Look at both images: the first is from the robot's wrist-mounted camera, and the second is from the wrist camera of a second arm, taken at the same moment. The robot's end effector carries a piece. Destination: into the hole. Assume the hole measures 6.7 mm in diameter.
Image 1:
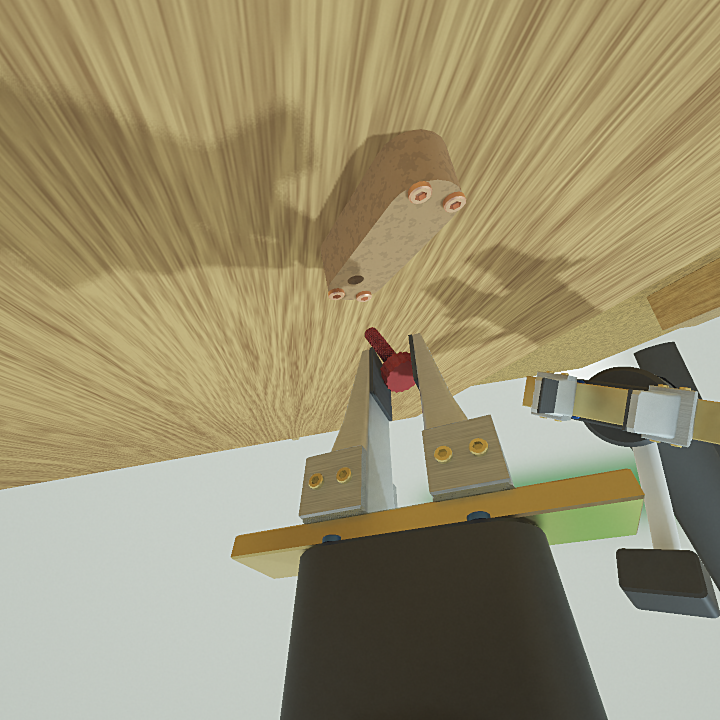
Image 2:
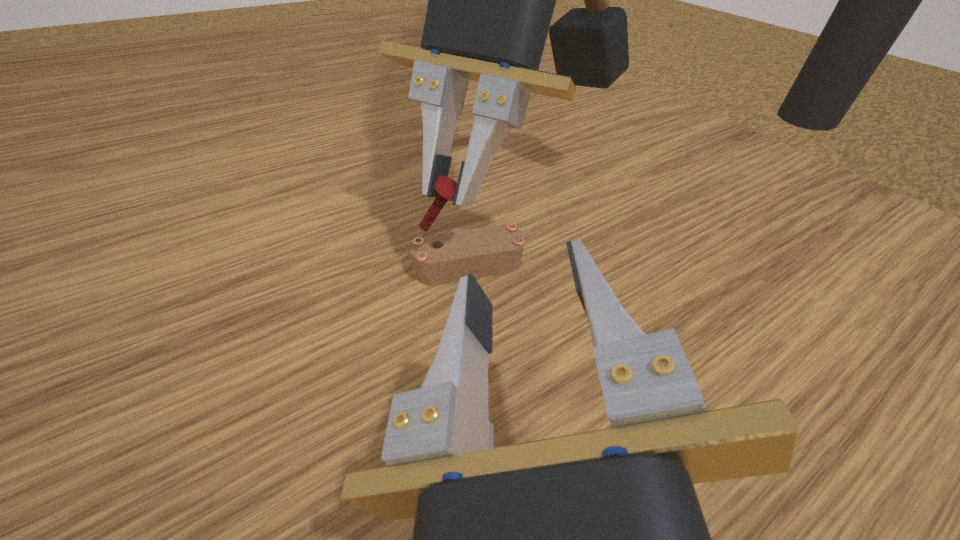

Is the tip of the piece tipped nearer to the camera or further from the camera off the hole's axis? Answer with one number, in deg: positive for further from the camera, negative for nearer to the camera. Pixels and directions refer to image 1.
30
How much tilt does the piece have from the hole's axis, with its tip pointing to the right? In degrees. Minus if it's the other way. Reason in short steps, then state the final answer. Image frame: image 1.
Tip at (370, 333)
20 mm back along its center line: (392, 361)
If it were straight, that would be at (380, 379)
The difference has a component of 15.0 px to the right
At about 2.63 px/mm, that's 15.0 / 2.63 = 5.7 mm
Its rear end leans asin(5.7 / 20) = 17° that way, so its tip points to the left
Answer: -17
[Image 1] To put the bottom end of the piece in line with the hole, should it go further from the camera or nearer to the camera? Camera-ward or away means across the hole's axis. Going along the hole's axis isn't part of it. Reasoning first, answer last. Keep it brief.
Image 1: tip at (370, 333), hole at (355, 280)
Image 2: tip at (423, 228), hole at (437, 244)
Let g be the gap along the axis, d the offset away from image 1's camera, and s the offset to the right in image 1
s ≈ 1.3 mm
In image 1 it looks 22.0 mm out along the axis: 0.87 g + 0.49 d = 22.0
In image 2 it looks 9.4 mm out along the axis: 0.75 g - 0.44 d - 0.49 s = 9.4
Solving: g = 19.5 mm, d = 10.4 mm
Answer: nearer
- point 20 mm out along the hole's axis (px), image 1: (365, 325)
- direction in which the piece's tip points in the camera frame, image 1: [-0.39, -0.58, 0.72]
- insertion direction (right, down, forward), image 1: [-0.19, -0.94, 0.29]
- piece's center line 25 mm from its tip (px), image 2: (447, 191)
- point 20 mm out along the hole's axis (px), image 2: (435, 217)
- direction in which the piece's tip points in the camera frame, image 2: [-0.56, 0.69, 0.46]
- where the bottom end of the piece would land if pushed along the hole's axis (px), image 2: (425, 254)
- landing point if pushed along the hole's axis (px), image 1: (361, 291)
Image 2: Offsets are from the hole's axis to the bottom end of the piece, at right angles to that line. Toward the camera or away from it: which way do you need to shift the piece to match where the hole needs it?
Away
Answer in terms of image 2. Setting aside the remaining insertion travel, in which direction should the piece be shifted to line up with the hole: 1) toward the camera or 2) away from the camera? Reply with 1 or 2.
2
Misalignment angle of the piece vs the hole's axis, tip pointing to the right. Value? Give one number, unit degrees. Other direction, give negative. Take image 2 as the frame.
-34
